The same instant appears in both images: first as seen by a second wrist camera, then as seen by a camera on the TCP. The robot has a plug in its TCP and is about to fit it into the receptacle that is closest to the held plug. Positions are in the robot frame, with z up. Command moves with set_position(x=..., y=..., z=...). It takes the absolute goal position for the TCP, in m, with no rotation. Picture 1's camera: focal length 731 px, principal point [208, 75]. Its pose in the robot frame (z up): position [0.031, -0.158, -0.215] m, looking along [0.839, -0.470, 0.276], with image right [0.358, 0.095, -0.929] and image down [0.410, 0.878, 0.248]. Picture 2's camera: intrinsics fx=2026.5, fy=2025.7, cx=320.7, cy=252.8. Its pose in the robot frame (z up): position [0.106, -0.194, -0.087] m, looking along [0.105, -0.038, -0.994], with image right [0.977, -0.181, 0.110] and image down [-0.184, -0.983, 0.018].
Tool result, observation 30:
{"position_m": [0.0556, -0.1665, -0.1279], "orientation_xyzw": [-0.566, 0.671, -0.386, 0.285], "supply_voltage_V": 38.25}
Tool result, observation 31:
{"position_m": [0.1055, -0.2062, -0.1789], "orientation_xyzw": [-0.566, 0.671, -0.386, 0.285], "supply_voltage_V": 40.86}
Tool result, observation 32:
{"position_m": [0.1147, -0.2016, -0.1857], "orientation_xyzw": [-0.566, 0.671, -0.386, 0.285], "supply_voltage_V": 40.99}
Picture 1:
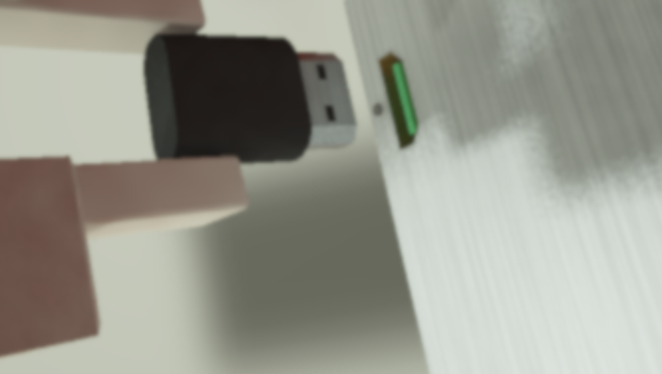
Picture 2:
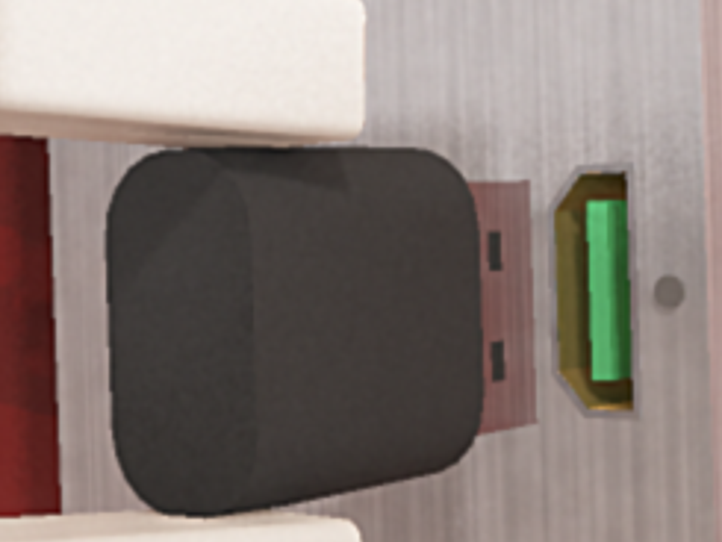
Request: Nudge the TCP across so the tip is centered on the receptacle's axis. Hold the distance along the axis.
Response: set_position(x=0.1147, y=-0.2015, z=-0.1857)
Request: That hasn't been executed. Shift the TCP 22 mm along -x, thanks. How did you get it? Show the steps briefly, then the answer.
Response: Now at [0.1147, -0.2016, -0.1857]
Move by [-0.0220, 0.0000, 0.0000]
x: 0.1147 - 0.0220 = 0.0927
y: -0.2016 + 0.0000 = -0.2016
z: -0.1857 + 0.0000 = -0.1857
Answer: set_position(x=0.0927, y=-0.2016, z=-0.1857)
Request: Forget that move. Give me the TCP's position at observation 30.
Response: [0.0556, -0.1665, -0.1279]
